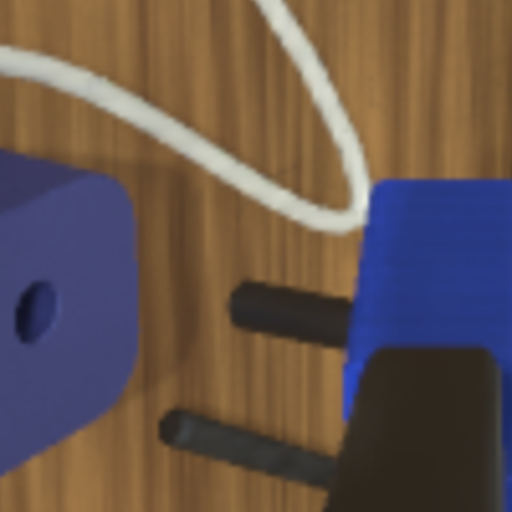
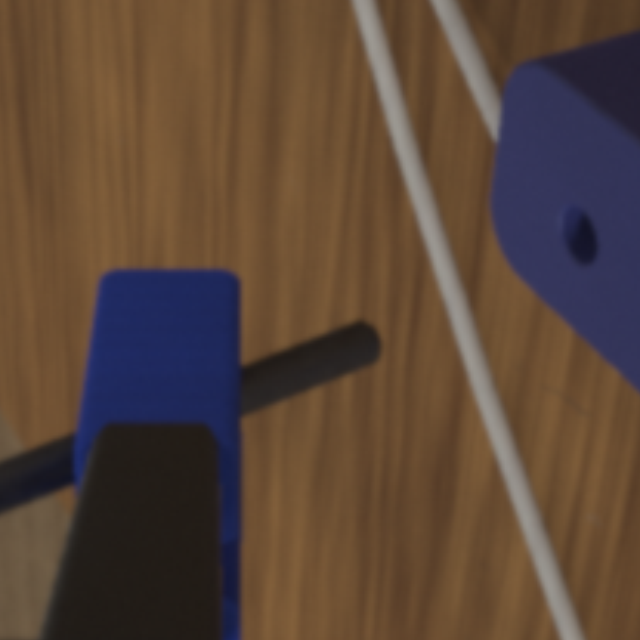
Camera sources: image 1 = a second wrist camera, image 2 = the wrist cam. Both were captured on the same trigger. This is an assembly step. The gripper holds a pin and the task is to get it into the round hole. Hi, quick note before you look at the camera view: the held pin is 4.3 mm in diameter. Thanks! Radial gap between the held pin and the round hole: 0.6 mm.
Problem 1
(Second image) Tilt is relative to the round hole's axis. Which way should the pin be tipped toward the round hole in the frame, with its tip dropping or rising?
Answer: dropping
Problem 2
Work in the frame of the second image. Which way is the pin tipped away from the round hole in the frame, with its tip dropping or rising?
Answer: rising
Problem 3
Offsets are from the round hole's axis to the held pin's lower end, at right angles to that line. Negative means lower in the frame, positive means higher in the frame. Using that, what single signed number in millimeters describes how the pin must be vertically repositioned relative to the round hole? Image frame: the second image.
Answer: +3.2 mm
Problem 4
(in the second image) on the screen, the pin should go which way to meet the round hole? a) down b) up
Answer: b
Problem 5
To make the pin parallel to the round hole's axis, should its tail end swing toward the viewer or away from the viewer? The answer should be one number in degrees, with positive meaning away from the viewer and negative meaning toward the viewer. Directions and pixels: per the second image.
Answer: -2
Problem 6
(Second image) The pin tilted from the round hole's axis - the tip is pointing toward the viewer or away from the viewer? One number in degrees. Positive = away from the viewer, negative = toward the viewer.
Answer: -2
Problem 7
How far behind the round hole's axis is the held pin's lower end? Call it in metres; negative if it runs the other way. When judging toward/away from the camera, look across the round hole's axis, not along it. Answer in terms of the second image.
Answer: 0.0047
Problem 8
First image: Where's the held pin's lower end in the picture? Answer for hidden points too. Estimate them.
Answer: (237, 303)
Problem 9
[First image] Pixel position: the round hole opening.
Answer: (38, 312)
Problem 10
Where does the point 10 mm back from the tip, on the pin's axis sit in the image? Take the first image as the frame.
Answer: (335, 322)
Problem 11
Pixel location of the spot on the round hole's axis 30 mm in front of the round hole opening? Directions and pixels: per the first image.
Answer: (316, 392)
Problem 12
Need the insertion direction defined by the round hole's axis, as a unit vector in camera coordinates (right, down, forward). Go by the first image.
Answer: [-0.88, -0.19, 0.44]
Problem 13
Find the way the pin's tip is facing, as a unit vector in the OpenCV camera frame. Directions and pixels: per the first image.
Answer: [-0.87, -0.13, 0.47]
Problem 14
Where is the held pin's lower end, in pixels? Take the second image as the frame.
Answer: (374, 338)
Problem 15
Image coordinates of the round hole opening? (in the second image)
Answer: (577, 235)
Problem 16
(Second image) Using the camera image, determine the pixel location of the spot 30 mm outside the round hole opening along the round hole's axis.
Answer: (299, 325)
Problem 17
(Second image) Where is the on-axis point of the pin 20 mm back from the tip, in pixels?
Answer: (179, 416)
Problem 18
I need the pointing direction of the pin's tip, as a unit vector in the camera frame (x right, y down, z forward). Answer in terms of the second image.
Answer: [0.87, -0.32, 0.37]
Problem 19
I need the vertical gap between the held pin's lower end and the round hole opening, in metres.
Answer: 0.0212
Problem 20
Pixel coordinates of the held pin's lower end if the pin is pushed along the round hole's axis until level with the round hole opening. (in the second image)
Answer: (563, 275)
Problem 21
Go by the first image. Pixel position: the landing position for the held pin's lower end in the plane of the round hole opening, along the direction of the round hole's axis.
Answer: (44, 250)
